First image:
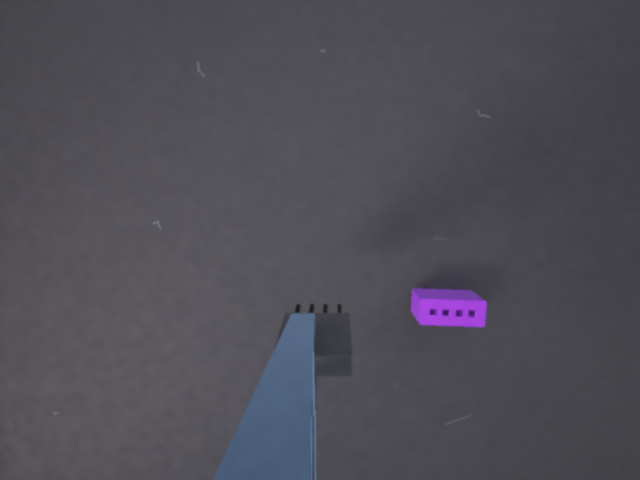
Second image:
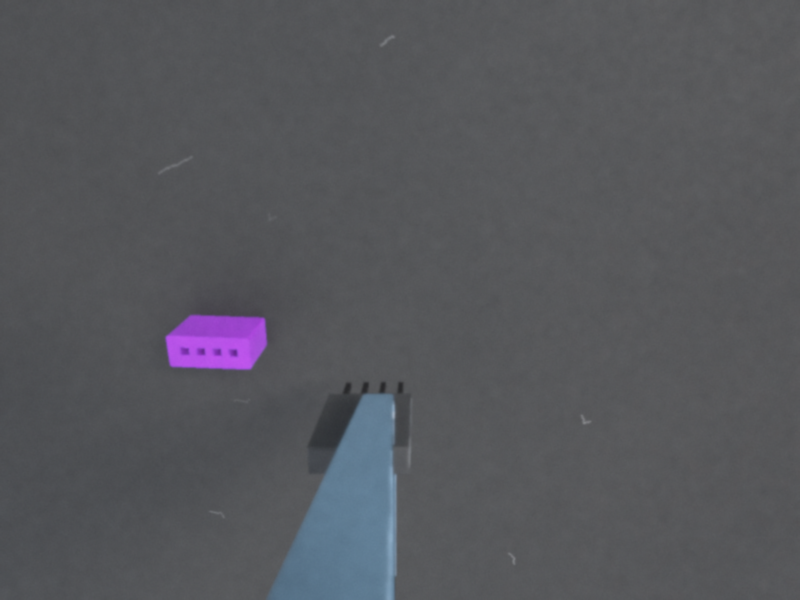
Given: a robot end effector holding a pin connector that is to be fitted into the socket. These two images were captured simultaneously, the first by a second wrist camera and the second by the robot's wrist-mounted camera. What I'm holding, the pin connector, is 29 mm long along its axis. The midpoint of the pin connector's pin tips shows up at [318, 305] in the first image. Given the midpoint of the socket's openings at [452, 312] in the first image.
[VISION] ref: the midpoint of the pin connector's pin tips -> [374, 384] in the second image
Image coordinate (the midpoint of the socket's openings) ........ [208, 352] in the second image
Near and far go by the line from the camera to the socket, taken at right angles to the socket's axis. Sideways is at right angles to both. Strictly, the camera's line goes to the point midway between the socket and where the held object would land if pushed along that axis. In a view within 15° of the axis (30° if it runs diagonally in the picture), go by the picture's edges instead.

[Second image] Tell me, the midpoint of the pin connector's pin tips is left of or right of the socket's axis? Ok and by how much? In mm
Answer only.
right, 33.3 mm
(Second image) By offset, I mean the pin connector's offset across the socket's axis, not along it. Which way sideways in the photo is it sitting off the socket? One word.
right
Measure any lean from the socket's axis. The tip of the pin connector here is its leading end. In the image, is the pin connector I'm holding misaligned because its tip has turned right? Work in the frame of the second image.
Yes
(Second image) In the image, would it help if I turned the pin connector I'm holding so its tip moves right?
No
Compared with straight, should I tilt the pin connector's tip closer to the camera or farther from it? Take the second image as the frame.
Closer to the camera.
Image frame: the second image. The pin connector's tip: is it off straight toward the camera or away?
Away, by 5.9°.
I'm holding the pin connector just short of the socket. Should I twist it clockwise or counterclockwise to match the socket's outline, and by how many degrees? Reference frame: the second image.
Clockwise, 2.7 degrees.
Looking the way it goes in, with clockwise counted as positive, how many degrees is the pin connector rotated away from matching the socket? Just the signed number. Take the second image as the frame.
-2.7
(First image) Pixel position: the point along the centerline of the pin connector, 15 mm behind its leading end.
[316, 332]
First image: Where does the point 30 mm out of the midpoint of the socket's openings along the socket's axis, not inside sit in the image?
[497, 358]
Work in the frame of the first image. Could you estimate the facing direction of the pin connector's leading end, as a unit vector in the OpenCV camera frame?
[0.04, -0.23, 0.97]
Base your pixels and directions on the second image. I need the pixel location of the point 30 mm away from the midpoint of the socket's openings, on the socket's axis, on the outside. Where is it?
[134, 435]
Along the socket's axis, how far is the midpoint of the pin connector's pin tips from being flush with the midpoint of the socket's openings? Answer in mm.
6.5 mm
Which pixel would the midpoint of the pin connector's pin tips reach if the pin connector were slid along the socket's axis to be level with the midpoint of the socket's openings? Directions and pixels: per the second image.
[377, 369]
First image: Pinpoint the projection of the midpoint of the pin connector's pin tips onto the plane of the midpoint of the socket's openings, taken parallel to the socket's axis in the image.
[319, 299]
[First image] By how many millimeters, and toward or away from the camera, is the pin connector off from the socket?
18.4 mm toward the camera.
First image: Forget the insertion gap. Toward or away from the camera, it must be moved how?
Away from the camera
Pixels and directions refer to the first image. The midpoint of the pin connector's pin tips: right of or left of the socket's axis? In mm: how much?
left, 31.3 mm
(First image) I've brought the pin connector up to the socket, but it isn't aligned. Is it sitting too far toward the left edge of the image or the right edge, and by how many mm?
The left edge, 31.3 mm
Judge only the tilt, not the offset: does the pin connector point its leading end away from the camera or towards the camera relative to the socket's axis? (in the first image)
towards
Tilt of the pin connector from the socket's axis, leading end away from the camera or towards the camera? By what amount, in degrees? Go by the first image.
towards, 5.8 degrees
